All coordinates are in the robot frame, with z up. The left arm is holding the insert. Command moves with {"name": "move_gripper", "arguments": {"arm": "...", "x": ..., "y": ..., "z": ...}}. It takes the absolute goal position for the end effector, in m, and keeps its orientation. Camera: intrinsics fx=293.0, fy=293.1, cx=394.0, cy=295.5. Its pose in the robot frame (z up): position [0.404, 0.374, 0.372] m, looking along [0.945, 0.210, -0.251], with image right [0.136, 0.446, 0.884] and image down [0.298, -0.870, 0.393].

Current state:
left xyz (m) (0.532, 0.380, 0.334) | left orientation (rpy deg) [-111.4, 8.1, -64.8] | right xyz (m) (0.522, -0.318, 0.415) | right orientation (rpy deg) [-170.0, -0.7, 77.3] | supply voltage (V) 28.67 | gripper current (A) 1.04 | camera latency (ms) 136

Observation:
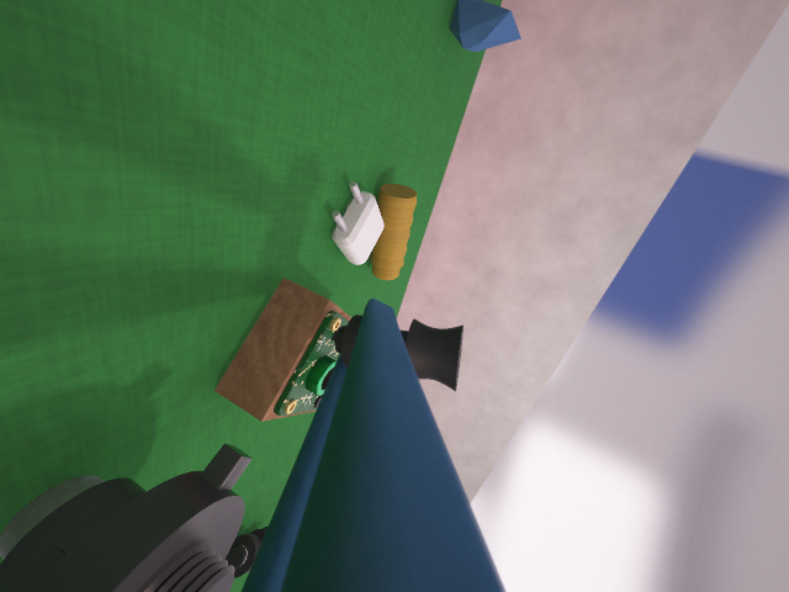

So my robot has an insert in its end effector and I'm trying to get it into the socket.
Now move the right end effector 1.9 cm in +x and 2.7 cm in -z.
{"name": "move_gripper", "arguments": {"arm": "right", "x": 0.541, "y": -0.318, "z": 0.388}}
